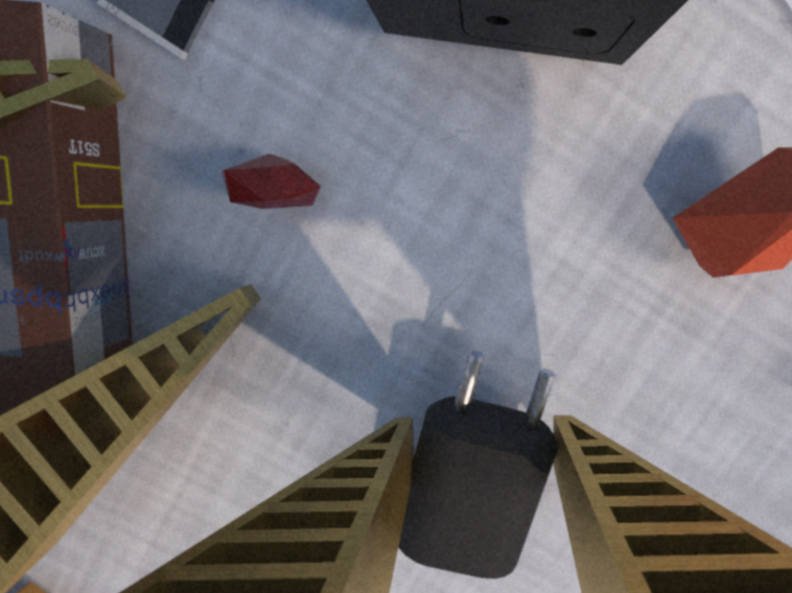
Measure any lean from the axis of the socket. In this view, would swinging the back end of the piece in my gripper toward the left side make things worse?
Yes
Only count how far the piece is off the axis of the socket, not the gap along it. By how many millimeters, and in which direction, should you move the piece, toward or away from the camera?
6.8 mm toward the camera
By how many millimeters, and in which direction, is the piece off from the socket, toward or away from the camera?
6.8 mm away from the camera
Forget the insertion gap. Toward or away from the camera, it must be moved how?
Toward the camera
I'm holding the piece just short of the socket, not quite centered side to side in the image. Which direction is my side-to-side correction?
Leftward.
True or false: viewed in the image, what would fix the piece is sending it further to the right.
False
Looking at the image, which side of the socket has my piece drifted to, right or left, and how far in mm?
Right, 3.5 mm
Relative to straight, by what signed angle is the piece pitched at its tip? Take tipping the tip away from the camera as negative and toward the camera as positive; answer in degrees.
+4°
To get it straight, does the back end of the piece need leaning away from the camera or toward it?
Toward the camera
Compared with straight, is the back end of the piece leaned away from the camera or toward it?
Away from the camera
